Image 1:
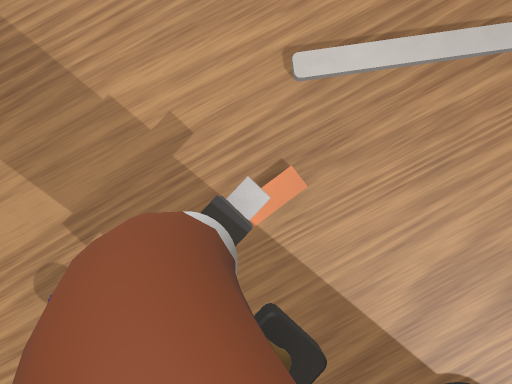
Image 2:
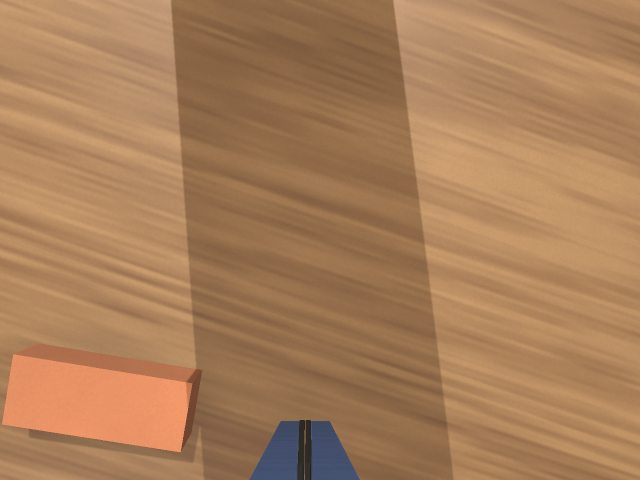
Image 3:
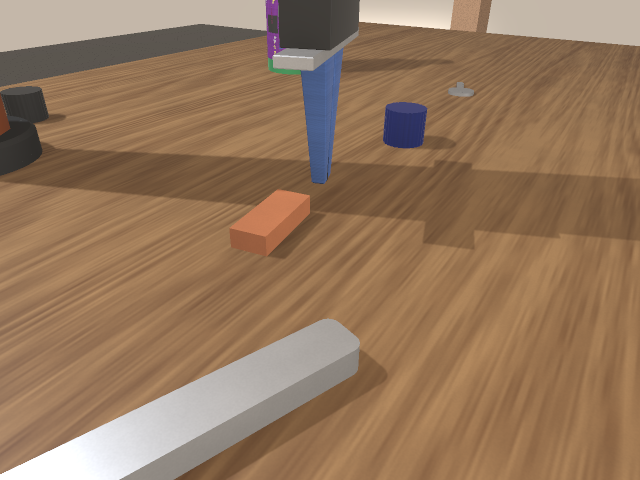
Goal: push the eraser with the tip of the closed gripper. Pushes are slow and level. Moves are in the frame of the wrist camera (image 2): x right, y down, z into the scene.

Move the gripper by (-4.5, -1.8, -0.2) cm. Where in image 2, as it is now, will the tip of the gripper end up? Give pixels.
(158, 377)

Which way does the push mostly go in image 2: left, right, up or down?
left

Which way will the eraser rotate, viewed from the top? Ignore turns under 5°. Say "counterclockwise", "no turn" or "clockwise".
counterclockwise
